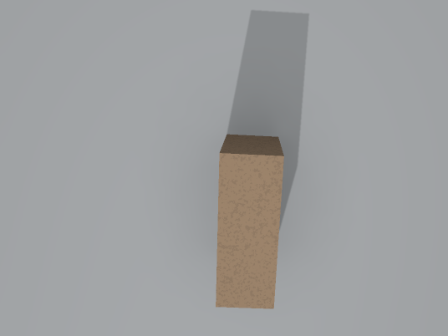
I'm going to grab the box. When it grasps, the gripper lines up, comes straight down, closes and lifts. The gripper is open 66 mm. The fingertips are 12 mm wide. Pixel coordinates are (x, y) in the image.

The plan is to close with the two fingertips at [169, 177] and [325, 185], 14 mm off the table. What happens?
It's held firmly, and lifts cleanly.
